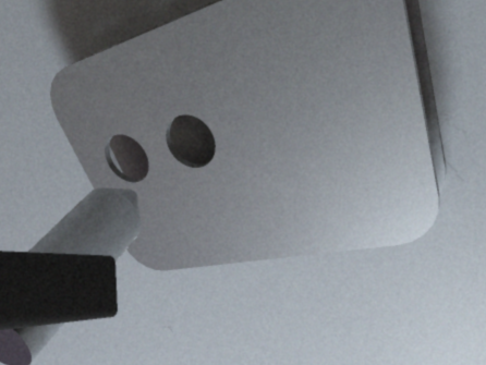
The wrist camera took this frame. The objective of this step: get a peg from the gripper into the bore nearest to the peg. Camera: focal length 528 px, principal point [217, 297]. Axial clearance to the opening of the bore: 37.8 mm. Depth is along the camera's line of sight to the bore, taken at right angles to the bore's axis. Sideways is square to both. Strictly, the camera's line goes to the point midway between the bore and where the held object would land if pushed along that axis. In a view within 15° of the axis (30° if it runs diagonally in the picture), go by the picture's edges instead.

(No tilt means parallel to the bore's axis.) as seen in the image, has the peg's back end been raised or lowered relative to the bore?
it's been lowered.
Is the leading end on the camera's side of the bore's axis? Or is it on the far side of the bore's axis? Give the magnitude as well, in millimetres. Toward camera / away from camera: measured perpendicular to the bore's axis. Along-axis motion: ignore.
0 mm
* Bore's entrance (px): [190, 142]
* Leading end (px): [131, 196]
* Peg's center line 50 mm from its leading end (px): [16, 318]
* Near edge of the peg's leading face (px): [135, 192]
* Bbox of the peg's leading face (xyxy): [124, 189, 138, 202]
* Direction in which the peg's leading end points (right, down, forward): [0.37, -0.64, 0.67]
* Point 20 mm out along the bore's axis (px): [161, 168]
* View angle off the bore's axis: 35°
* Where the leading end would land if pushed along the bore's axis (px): [191, 141]
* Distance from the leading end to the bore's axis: 0 mm
